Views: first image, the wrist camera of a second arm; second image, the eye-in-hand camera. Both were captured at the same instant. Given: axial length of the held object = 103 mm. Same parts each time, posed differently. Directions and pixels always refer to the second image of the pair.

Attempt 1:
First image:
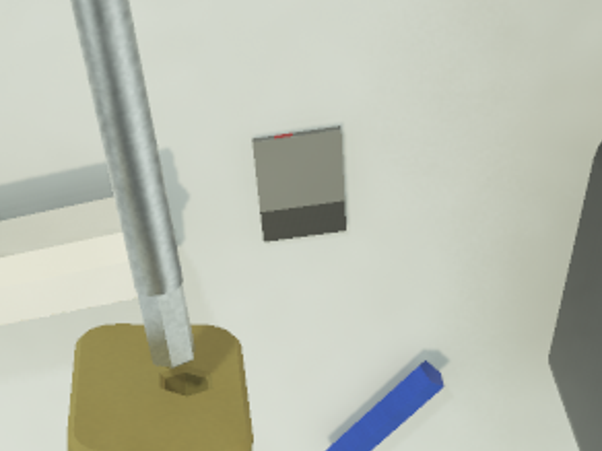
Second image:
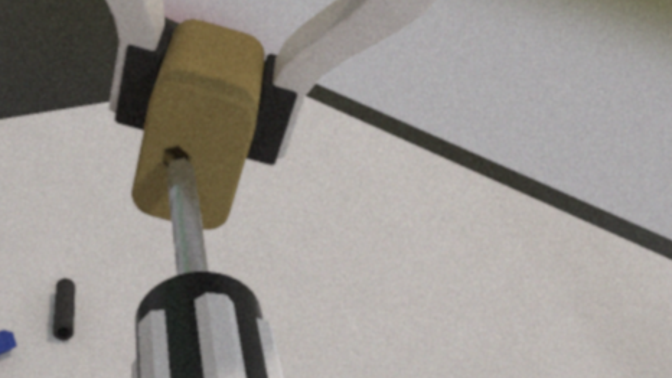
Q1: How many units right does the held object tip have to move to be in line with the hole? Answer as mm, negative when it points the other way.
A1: -1.5
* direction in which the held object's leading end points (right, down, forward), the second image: [-0.12, -0.68, 0.72]

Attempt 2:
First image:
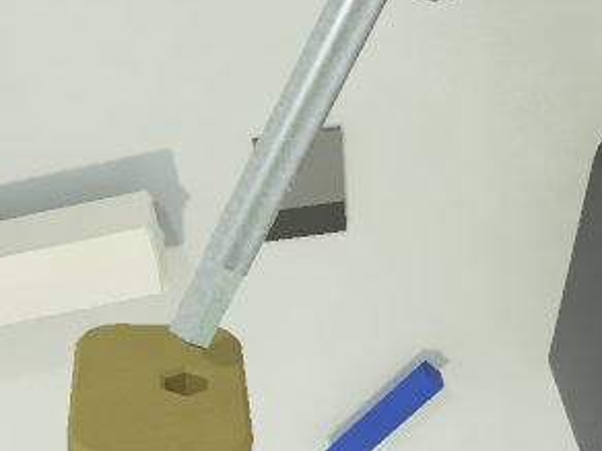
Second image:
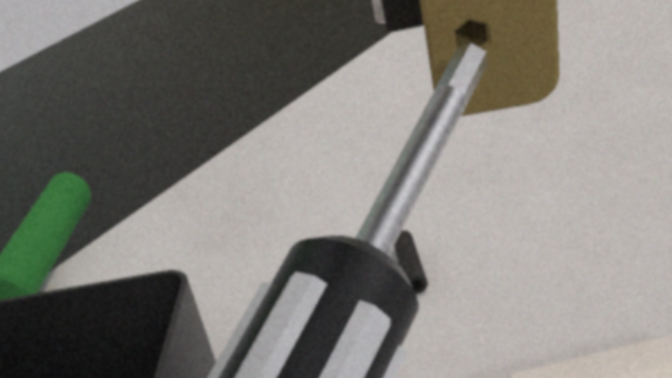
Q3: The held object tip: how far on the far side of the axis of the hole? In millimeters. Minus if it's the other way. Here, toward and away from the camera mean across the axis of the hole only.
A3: 0.1
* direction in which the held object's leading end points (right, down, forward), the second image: [0.46, -0.82, 0.33]

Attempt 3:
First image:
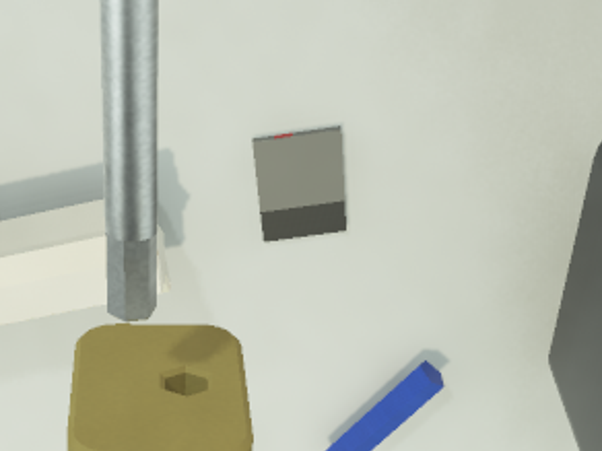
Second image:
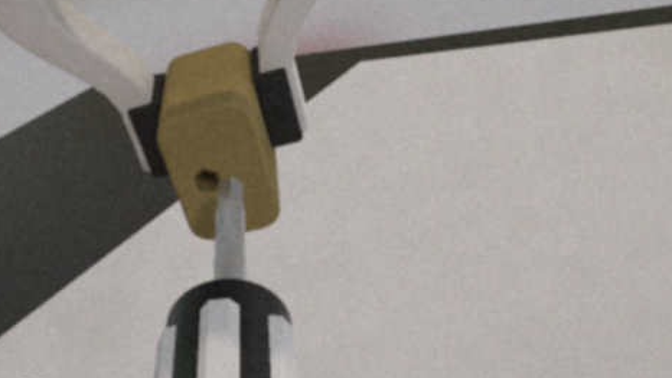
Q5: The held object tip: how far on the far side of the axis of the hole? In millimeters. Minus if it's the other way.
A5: -5.4
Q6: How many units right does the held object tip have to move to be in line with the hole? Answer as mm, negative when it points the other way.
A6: -5.2
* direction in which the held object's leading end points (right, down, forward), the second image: [-0.01, -0.65, 0.76]

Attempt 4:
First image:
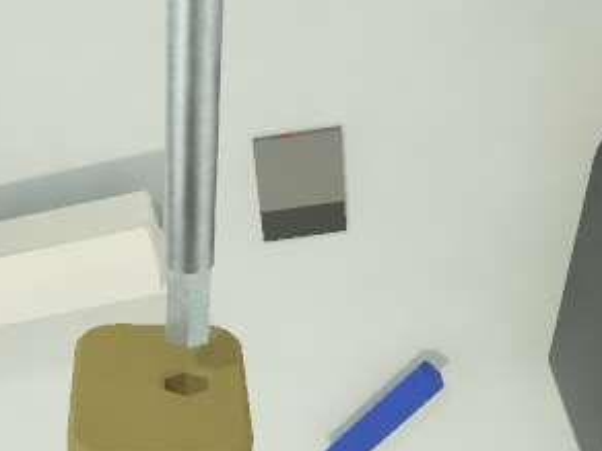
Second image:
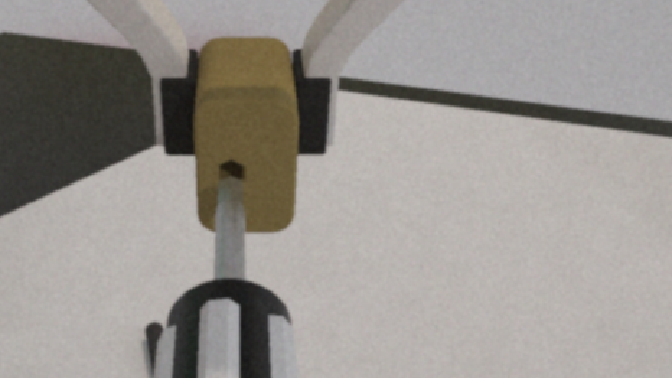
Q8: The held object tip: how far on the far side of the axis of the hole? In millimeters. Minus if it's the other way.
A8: 0.0
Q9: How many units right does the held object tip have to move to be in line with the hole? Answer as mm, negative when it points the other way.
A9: 0.0
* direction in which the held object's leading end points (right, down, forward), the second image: [-0.01, -0.65, 0.76]

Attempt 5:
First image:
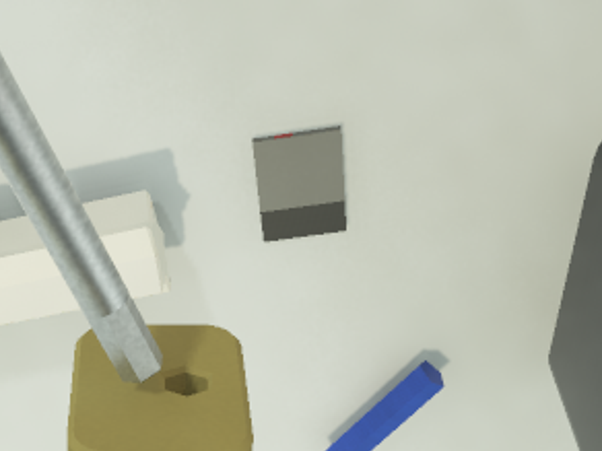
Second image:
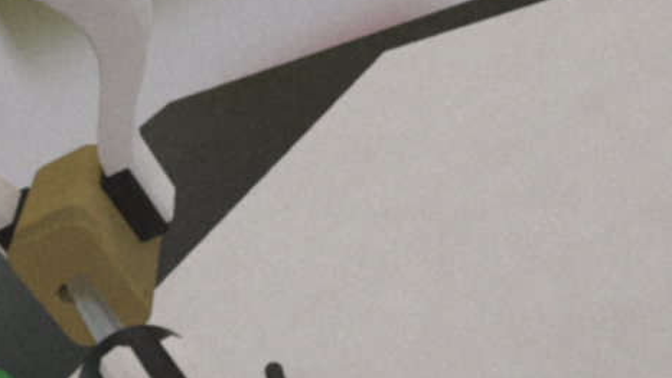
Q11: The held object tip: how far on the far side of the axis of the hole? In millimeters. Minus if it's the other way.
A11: -6.0
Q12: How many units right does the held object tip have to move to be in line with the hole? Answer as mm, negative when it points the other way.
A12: -1.4
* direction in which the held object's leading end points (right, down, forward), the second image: [-0.37, -0.41, 0.83]

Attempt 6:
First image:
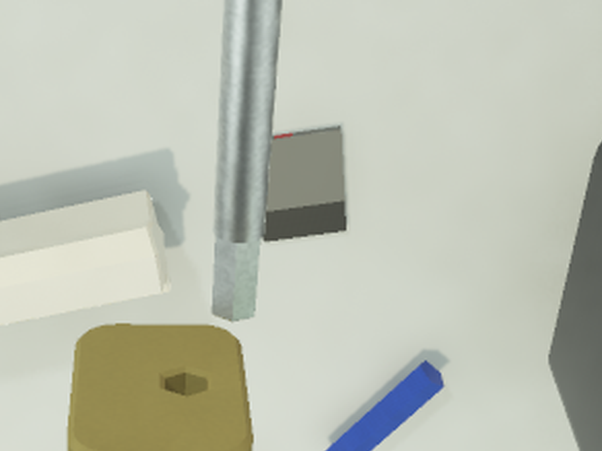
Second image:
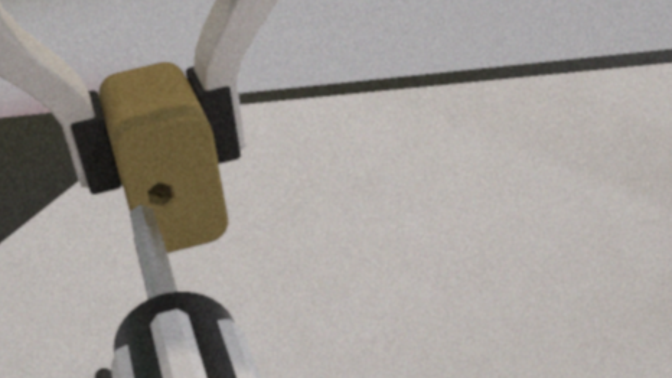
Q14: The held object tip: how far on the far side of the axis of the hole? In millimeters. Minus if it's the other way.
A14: -2.4
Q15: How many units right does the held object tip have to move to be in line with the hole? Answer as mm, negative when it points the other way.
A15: 5.2
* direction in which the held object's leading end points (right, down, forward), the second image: [-0.21, -0.58, 0.78]
